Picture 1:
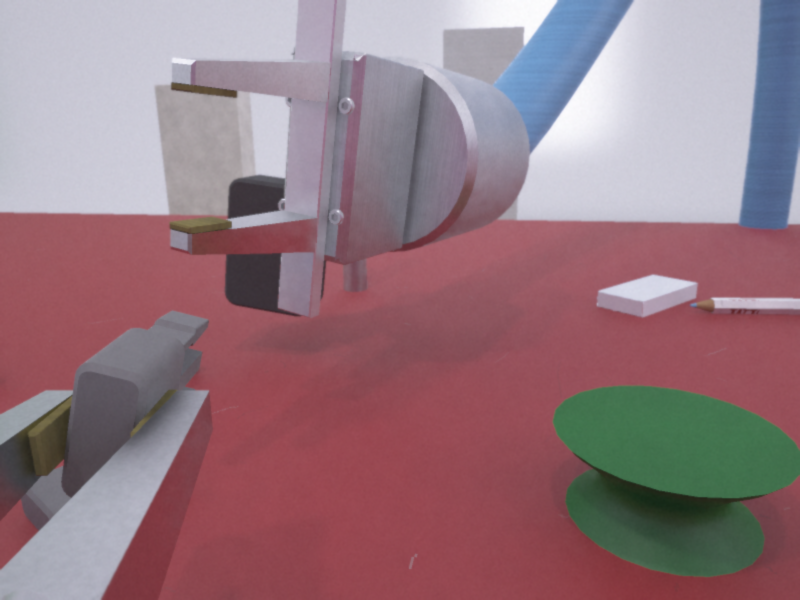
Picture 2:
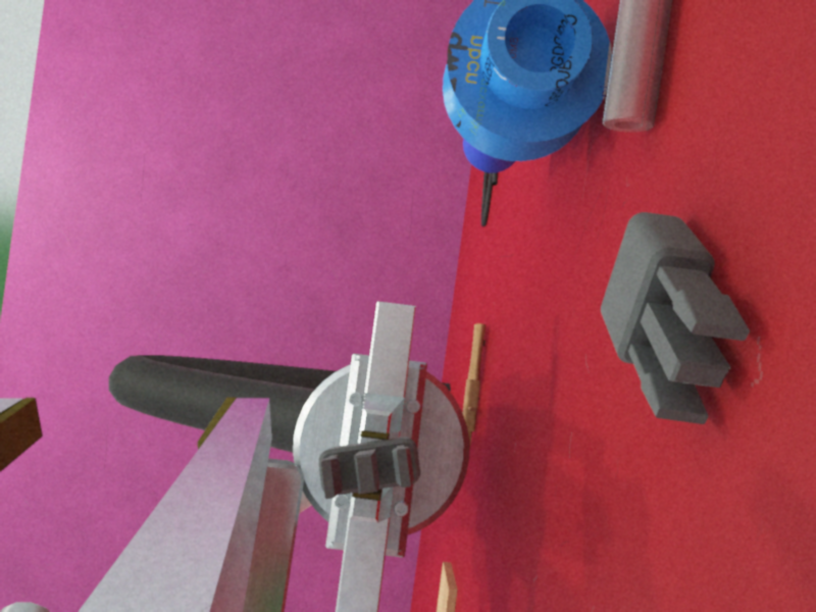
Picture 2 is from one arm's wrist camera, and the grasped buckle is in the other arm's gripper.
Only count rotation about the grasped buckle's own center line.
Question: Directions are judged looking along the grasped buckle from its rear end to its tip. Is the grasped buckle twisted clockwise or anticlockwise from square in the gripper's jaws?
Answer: Clockwise
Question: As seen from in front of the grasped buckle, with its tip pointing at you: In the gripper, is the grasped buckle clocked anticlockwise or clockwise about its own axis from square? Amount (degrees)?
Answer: Anticlockwise, 15.1 deg
